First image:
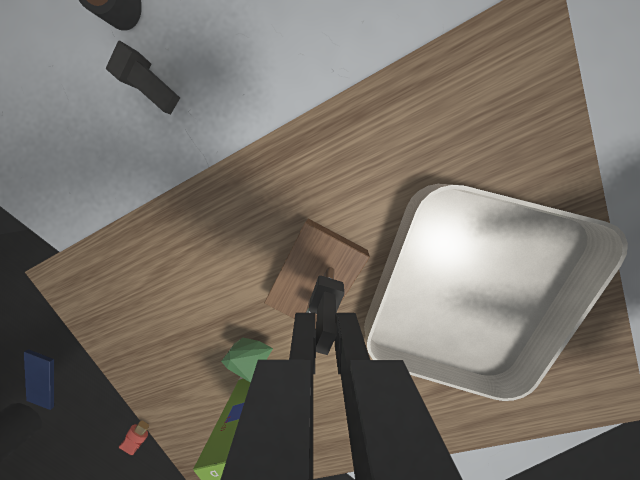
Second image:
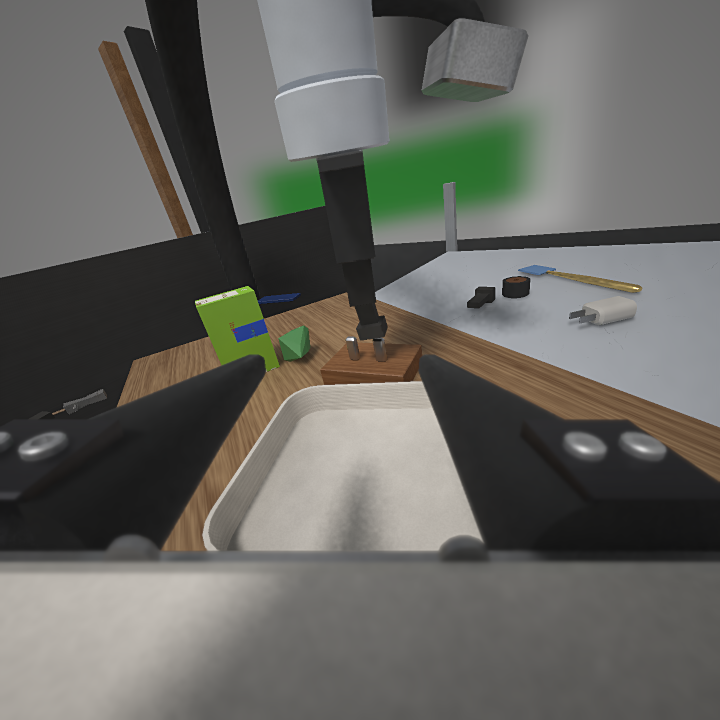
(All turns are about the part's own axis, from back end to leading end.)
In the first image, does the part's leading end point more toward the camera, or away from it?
away

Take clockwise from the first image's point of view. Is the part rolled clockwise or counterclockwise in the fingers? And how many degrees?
17° clockwise
